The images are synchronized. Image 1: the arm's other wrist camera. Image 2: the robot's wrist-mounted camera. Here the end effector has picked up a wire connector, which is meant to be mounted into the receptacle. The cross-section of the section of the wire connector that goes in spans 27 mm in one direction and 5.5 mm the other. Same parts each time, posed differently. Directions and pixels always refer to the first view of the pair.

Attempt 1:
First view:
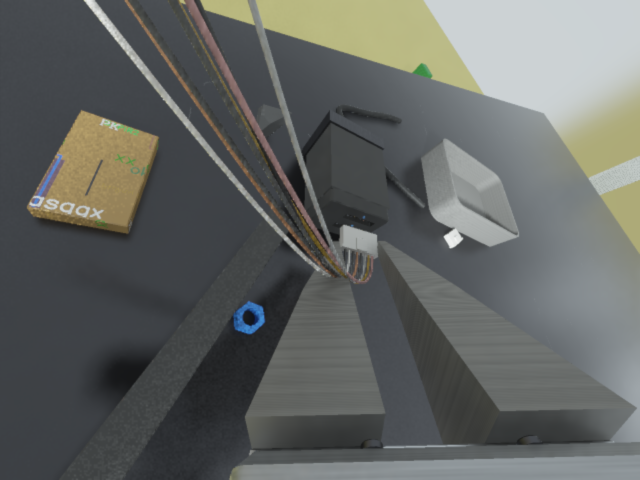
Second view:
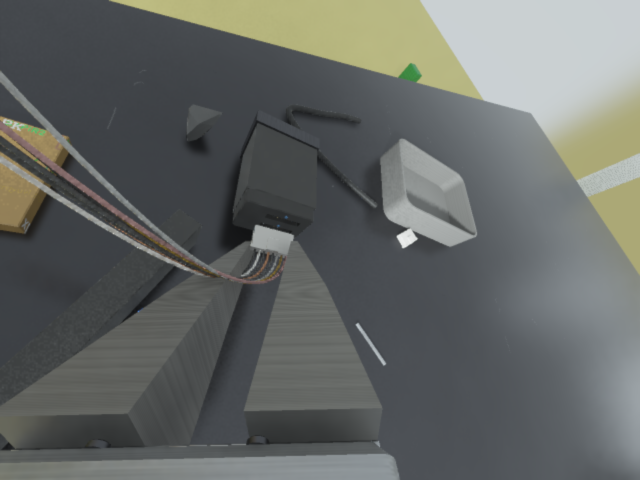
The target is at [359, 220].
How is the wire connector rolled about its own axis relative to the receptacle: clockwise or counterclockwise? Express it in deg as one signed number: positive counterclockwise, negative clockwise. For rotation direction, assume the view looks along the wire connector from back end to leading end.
6
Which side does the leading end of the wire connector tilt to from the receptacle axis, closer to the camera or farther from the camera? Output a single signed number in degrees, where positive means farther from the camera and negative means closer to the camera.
2
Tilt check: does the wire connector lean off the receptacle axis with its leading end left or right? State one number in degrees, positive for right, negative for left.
3
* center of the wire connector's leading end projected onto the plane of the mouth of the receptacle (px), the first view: [357, 210]

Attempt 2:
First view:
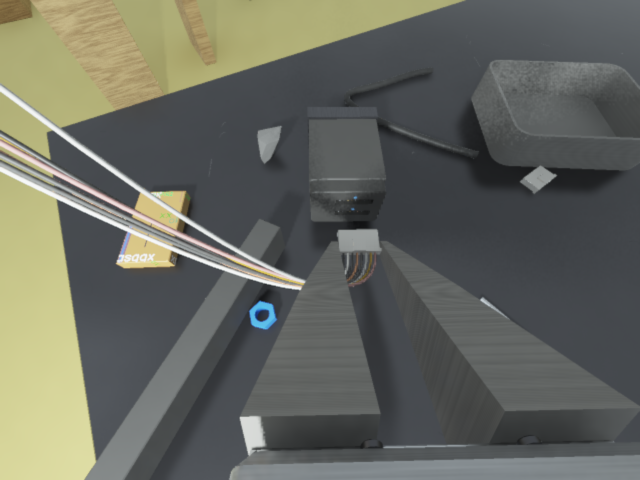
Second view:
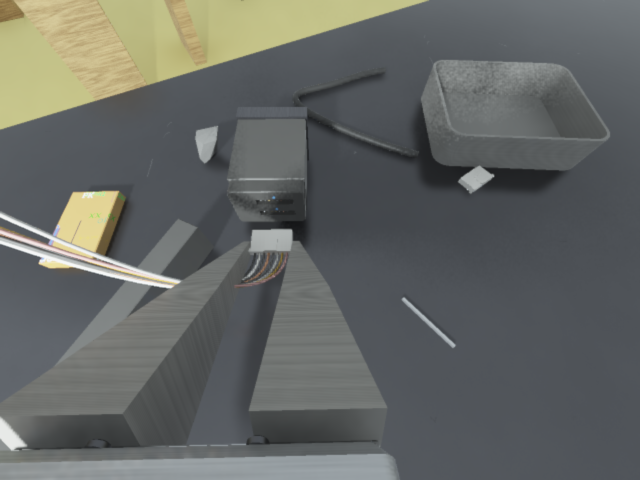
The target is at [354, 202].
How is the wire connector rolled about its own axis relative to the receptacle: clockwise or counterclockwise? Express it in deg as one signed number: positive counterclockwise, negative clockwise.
0
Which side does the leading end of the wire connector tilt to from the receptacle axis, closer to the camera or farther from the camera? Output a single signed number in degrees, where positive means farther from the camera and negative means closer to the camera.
0
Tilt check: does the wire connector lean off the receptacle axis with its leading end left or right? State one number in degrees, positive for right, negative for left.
0
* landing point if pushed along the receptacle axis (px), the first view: [354, 202]
